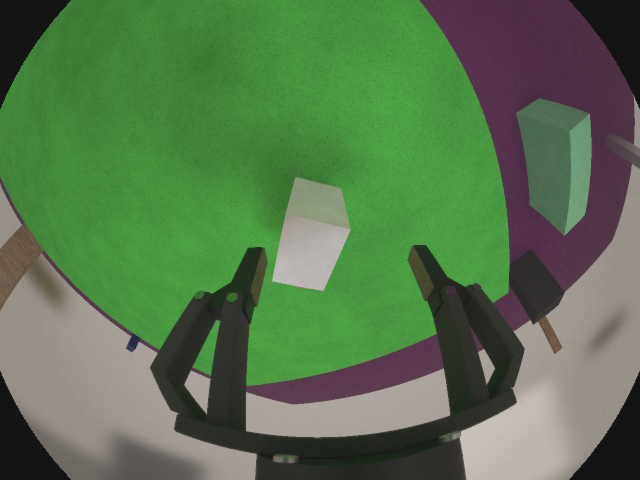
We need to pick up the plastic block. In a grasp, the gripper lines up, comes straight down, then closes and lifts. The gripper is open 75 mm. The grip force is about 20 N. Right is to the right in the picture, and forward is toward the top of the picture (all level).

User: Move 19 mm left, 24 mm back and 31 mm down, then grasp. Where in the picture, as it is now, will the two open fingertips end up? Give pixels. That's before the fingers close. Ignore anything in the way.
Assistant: (253, 251) and (360, 250)

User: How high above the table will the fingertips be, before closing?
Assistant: 51 mm

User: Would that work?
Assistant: Yes
